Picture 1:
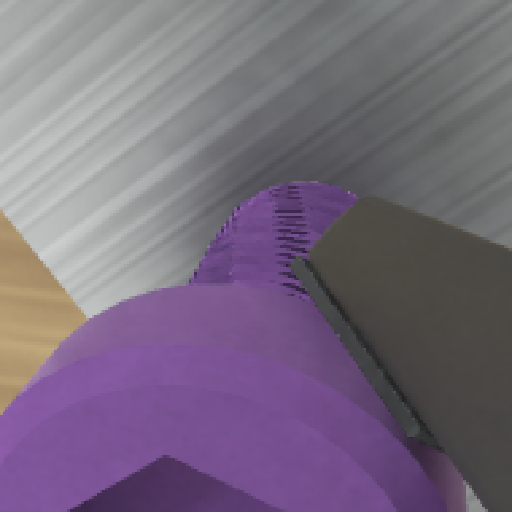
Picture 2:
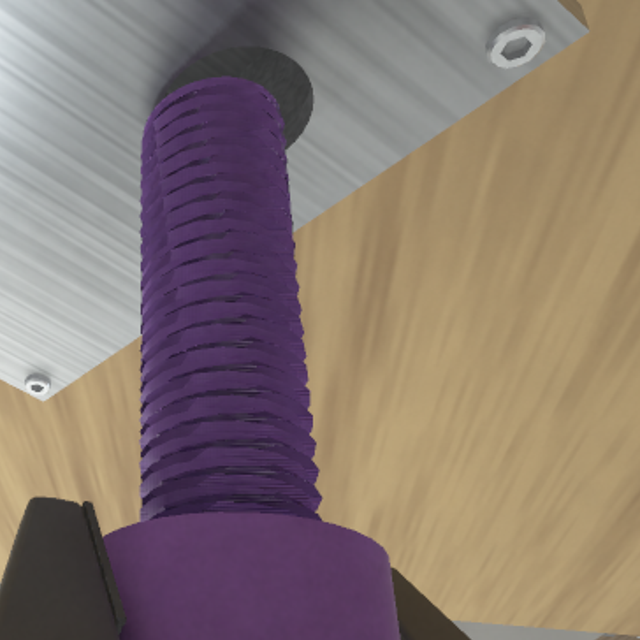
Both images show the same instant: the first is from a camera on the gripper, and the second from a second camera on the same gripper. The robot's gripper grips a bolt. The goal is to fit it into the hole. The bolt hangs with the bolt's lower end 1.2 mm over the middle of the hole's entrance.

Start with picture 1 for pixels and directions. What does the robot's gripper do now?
Swing the bolt's back end 6 degrees right and 3 degrees up in the image, pivoting on its tip. Move the bolt 1.3 mm right and 3.4 mm down in the image. Then slide it straight in.
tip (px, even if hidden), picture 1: (304, 259)
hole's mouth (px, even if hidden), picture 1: (313, 286)
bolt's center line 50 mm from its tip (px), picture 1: (252, 405)
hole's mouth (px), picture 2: (234, 113)
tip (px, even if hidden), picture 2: (210, 129)
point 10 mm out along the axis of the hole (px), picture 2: (232, 159)
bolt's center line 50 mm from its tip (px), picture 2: (223, 428)
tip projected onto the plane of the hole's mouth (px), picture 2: (210, 124)
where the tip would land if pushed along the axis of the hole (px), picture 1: (304, 257)
